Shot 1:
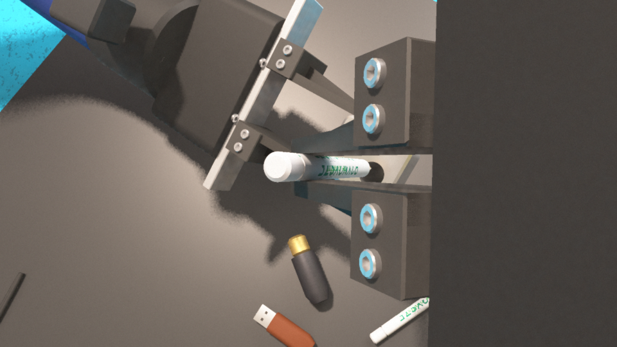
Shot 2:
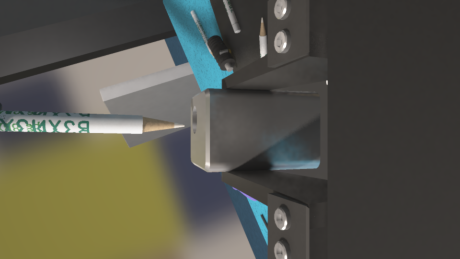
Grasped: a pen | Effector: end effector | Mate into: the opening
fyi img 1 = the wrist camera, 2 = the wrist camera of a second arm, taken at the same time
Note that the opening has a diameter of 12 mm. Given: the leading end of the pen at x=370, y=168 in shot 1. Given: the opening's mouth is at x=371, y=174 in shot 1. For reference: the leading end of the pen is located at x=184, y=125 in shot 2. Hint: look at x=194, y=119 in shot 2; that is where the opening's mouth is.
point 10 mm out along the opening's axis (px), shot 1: x=367, y=174
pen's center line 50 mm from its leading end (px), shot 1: x=338, y=167
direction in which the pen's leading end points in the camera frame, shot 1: [0.35, -0.01, 0.94]
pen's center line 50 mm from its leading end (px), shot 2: x=53, y=122
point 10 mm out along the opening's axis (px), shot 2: x=171, y=119
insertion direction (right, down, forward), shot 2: [0.96, 0.00, 0.28]
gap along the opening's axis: 5 mm
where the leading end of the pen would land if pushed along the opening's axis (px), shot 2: x=195, y=125
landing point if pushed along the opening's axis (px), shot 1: x=372, y=168
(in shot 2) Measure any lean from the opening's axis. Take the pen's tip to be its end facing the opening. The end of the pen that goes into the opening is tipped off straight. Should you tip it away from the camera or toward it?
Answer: toward
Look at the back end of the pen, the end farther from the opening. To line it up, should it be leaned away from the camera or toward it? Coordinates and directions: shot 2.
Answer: Away
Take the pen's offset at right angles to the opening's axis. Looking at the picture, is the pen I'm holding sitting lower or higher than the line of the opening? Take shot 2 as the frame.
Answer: lower
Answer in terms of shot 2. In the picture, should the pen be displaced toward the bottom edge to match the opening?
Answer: No
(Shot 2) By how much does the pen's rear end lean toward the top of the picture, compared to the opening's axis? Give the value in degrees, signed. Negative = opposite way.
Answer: +1
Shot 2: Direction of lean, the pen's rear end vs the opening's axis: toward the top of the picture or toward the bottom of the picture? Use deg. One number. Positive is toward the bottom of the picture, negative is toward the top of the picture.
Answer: -1
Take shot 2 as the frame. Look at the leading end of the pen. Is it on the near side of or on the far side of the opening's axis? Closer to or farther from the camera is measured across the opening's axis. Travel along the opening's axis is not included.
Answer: near side
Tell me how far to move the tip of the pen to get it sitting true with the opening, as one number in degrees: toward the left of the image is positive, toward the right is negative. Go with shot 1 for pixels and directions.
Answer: 2°
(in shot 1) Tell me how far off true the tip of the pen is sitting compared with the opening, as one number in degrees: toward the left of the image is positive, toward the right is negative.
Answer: -2°
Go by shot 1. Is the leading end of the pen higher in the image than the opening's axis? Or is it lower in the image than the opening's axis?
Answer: higher
